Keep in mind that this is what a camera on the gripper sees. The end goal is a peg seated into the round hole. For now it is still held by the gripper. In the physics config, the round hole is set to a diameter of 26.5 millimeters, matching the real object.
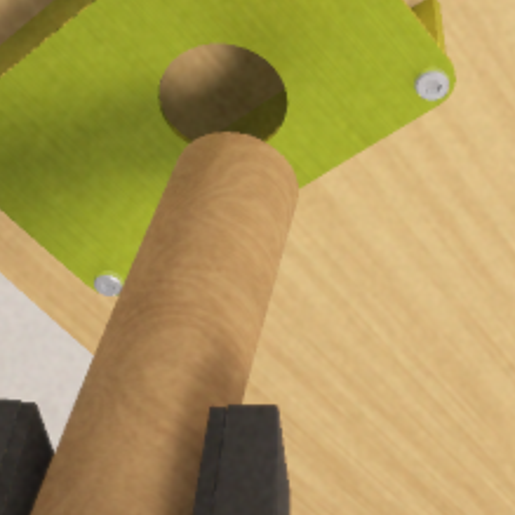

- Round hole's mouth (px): [222, 100]
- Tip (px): [236, 184]
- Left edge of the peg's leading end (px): [175, 168]
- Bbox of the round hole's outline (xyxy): [158, 43, 287, 154]
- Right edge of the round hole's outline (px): [286, 113]
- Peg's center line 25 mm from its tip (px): [203, 276]
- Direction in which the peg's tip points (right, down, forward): [0.09, -0.63, 0.77]
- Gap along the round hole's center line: 25.7 mm
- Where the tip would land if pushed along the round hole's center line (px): [249, 108]
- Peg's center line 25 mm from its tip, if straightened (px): [220, 276]

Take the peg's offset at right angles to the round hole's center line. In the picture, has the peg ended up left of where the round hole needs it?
No

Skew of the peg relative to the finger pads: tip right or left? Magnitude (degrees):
6° right

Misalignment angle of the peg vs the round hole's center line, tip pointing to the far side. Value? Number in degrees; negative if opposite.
-2

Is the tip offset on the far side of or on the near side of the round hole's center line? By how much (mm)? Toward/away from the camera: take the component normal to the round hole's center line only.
0.5 mm to the far side

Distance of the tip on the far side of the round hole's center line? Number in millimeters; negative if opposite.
0.5
